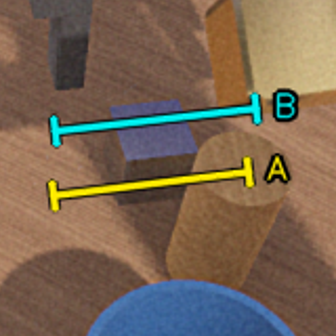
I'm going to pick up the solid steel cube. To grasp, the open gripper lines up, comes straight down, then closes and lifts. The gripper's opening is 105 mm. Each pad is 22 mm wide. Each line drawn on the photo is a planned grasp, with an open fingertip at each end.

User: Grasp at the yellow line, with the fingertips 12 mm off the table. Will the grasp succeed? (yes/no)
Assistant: yes
